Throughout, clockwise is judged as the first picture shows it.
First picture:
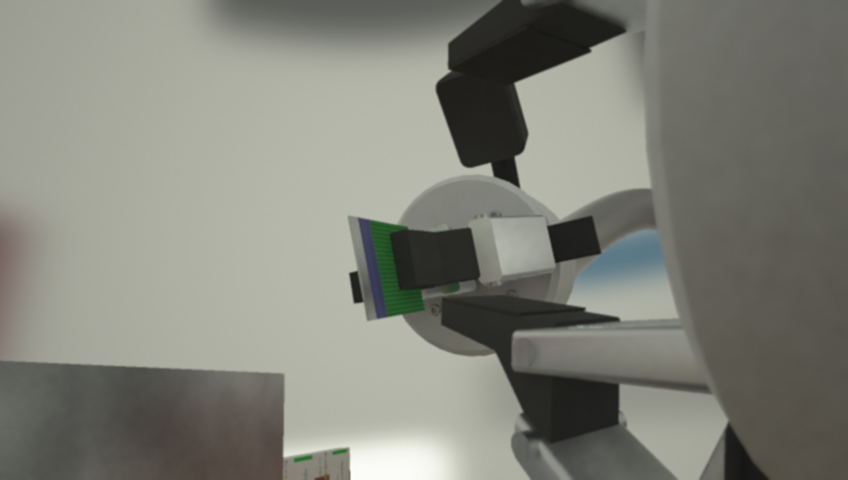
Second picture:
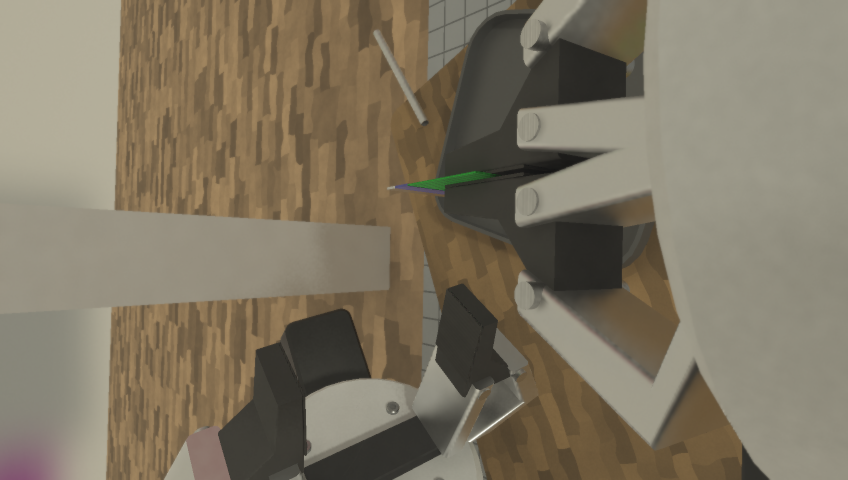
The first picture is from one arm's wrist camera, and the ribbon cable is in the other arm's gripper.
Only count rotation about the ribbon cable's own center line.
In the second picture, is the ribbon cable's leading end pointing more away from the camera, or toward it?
away

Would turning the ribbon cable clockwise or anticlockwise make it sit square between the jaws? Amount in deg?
clockwise, 2°

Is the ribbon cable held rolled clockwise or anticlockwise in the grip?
anticlockwise
